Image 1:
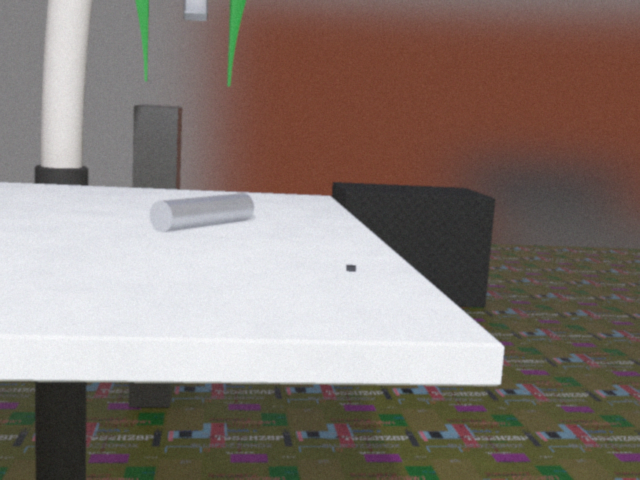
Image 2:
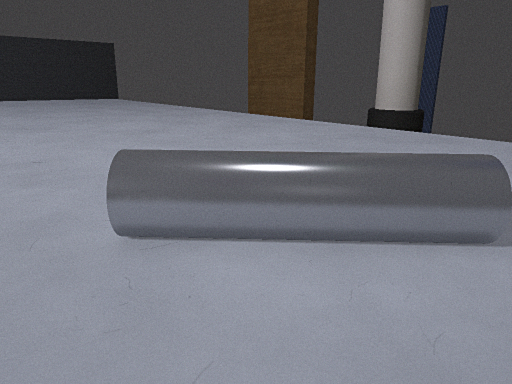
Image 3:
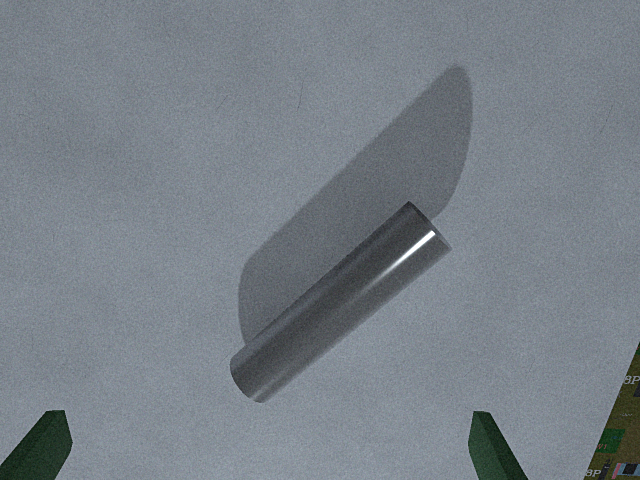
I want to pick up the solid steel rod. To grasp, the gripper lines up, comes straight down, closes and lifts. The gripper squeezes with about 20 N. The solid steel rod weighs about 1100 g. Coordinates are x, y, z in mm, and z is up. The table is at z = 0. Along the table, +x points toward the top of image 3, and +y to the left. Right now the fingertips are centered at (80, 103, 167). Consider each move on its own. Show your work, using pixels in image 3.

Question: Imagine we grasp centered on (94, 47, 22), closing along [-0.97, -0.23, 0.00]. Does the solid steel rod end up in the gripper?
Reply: Open fingertips: (384, 101) and (414, 275)
Their height above the table: 22 mm
Way in: a finger hits the solid steel rod at (408, 284).
Answer: No

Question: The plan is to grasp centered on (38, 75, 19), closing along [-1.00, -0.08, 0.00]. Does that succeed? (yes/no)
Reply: Open fingertips: (340, 207) and (350, 357)
Their height above the table: 19 mm
Way in: clear.
The fingers overlap it by 17 mm from their tips.
They meet a corner or a slope.
That's too steep for friction to hold.
Answer: no
